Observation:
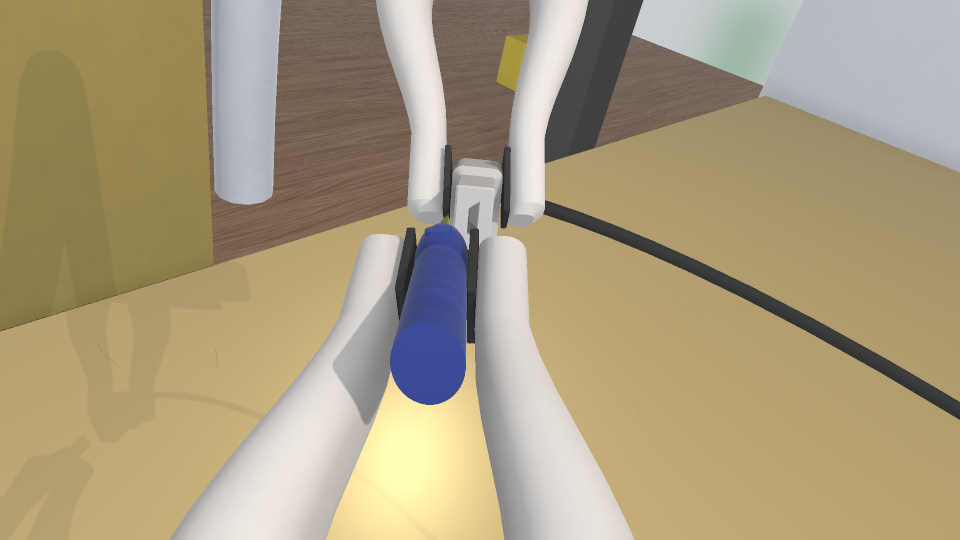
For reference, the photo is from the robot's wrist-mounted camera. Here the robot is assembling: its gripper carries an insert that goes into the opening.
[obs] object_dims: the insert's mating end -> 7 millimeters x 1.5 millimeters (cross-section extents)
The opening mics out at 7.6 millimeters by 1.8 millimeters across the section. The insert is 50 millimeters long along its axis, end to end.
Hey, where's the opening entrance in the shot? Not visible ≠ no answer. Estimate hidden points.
[472, 222]

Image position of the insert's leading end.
[446, 232]

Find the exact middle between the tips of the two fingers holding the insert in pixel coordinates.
[444, 254]

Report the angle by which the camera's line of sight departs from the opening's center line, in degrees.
15

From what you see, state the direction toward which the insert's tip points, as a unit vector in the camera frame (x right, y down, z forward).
[-0.01, -0.33, 0.95]

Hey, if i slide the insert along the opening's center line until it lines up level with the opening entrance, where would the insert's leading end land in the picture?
[448, 226]

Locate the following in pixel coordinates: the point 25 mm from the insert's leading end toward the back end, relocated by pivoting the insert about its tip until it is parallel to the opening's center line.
[432, 280]

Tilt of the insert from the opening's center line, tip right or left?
Left

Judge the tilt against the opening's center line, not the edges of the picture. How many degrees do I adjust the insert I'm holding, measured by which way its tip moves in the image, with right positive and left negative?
2°

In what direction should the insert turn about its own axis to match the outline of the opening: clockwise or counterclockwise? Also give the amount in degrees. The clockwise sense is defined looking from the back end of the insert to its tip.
9 degrees clockwise

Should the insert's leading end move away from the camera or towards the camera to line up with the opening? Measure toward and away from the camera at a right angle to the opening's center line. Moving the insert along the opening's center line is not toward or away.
Towards

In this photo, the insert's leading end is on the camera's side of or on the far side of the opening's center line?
Far side

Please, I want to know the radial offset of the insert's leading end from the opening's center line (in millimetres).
5
